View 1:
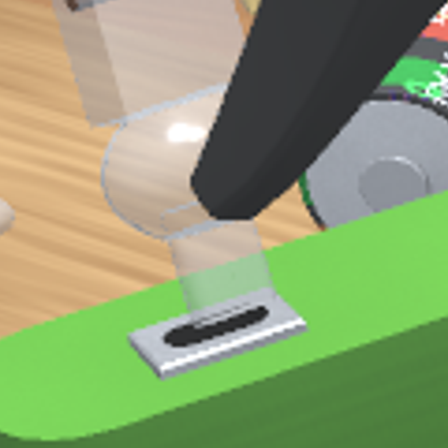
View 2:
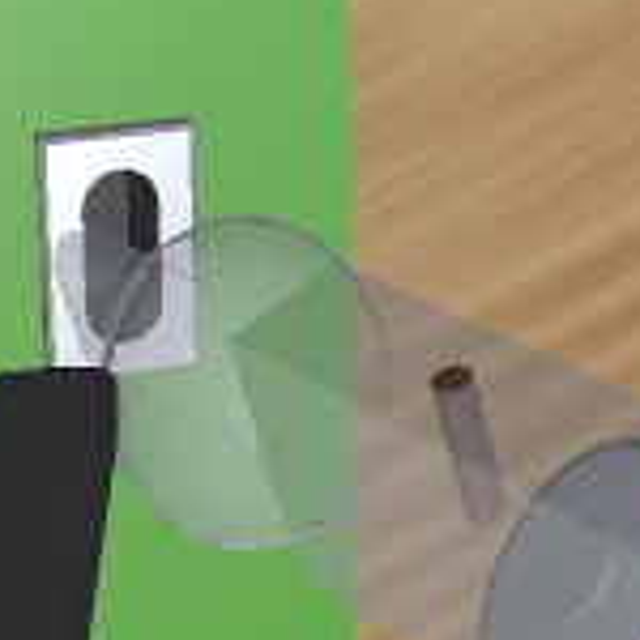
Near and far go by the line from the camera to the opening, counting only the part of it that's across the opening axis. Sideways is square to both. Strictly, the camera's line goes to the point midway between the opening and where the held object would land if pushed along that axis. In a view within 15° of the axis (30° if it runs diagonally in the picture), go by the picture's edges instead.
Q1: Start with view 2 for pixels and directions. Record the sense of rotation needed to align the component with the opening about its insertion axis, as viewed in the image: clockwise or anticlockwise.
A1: clockwise
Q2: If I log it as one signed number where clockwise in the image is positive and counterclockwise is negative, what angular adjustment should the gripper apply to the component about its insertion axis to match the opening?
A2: 17°
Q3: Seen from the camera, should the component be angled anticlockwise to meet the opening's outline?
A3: No
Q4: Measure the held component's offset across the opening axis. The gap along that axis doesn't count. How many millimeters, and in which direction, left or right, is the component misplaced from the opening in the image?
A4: 3 mm, left
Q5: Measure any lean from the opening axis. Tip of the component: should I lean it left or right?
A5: Right.
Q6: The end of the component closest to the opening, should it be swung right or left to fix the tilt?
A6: It should be swung right.
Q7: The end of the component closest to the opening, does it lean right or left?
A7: It leans left.
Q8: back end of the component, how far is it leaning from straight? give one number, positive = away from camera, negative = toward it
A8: +10°
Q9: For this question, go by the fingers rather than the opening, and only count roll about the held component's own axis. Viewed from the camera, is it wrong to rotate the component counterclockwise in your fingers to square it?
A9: Yes
